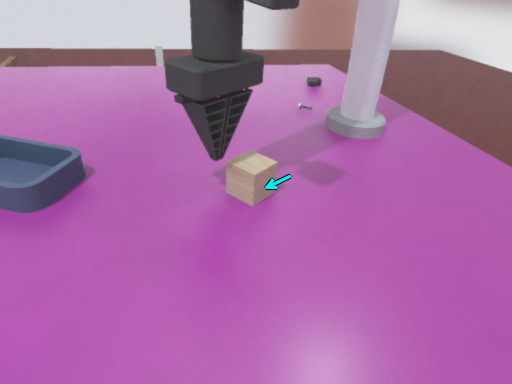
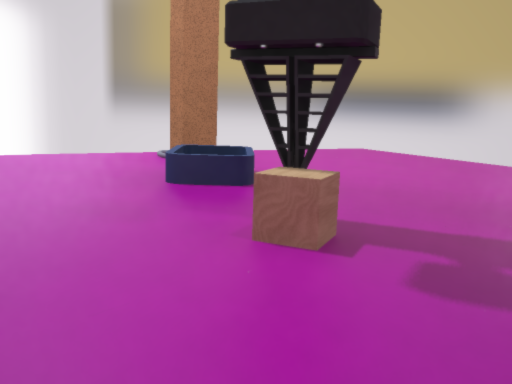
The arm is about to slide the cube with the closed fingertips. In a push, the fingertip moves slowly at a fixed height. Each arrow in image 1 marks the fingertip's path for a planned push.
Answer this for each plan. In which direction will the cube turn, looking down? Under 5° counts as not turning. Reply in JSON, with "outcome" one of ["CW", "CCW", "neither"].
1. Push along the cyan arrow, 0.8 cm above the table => {"outcome": "CW"}
